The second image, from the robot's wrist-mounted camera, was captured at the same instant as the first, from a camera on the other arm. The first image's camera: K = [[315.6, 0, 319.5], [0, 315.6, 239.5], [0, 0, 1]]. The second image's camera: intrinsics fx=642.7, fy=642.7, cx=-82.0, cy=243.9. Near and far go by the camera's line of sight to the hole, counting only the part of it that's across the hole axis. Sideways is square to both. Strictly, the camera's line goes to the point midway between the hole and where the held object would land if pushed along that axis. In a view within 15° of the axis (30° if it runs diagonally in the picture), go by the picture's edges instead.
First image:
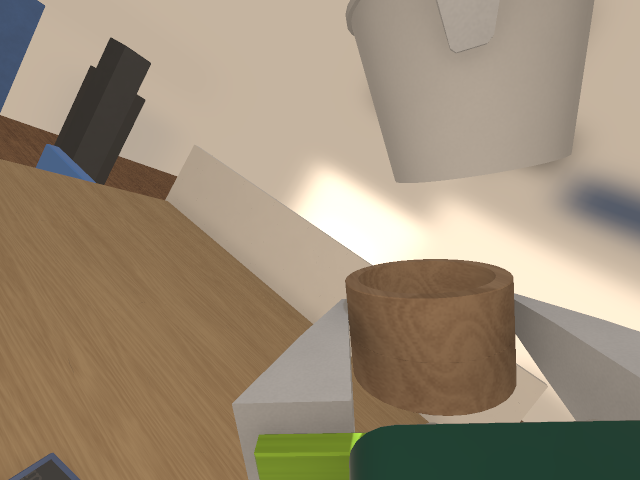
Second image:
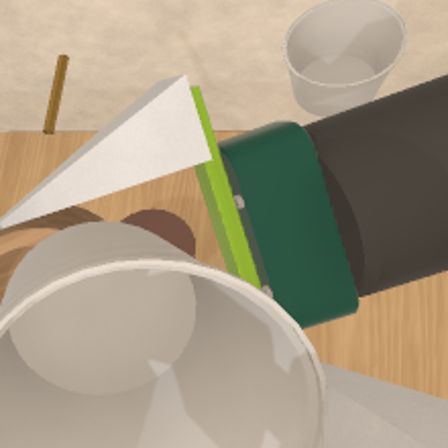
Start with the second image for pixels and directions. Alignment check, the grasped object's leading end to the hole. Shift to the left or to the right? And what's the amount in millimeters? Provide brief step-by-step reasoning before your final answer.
Leading end at [99, 312], hole at [42, 321]
Gap along the axis ≈ 43.1 mm
Pushed straight in, it lands at [100, 266]
Its miss has a component of 49.3 px to the right
Scale that way ≈ 2.92 px/mm
Offset = 49.3 / 2.92 = 16.9 mm
Final answer: 16.9 mm left
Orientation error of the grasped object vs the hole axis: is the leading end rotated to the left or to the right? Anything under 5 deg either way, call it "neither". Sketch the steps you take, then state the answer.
Leading end at [99, 312]
50 mm back along its center line: [133, 410]
If it were straight, that would be at [97, 399]
The difference has a component of 37.6 px to the right
At about 5.03 px/mm, that's 37.6 / 5.03 = 7.5 mm
Its rear end leans asin(7.5 / 50) = 9° that way, so its leading end points to the left
Final answer: left
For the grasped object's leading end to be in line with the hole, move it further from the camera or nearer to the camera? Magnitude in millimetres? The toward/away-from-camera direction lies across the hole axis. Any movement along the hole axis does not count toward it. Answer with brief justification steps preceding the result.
The second image: leading end at [99, 312], hole at [42, 321]
The first image: leading end at [473, 167], hole at [422, 274]
Let g be the gap along the axis, d the offset away from the second image's camera, and s the offset to the right in the second image
s ≈ 16.9 mm
In the second image it looks -6.5 mm out along the axis: 0.39 g + 0.92 d - 0.08 s = -6.5
In the first image it looks 36.5 mm out along the axis: 0.97 g + 0.06 d - 0.23 s = 36.5
Solving: g = 43.1 mm, d = -23.9 mm
Final answer: 23.9 mm further
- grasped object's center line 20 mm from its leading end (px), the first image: [468, 107]
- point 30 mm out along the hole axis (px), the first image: [418, 207]
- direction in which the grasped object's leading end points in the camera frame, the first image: [0.19, 0.95, 0.23]
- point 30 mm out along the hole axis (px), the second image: [33, 357]
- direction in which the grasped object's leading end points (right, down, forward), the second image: [0.12, -0.31, 0.94]
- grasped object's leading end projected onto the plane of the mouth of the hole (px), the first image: [478, 287]
